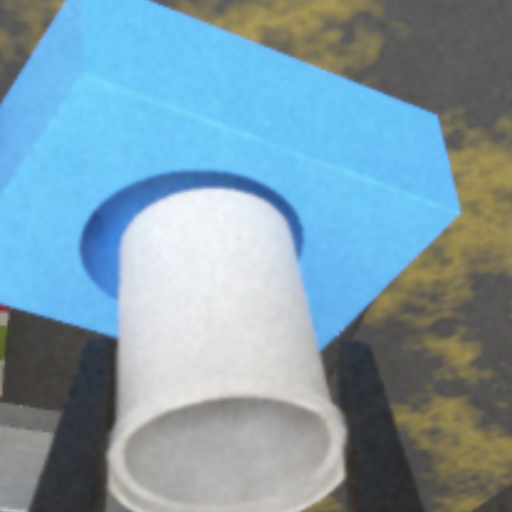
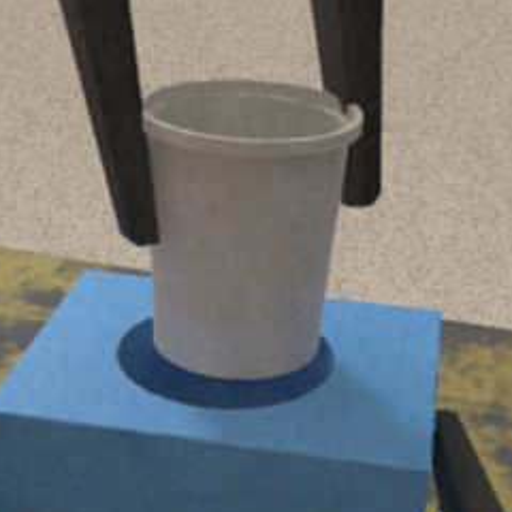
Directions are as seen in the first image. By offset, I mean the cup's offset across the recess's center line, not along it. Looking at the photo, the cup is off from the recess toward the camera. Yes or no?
Yes
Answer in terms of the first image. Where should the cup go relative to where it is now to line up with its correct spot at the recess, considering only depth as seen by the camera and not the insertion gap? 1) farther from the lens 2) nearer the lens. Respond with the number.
1
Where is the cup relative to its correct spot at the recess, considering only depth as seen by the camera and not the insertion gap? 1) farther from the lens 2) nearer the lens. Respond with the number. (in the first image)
2
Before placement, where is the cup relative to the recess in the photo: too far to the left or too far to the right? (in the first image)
It's too far to the right.
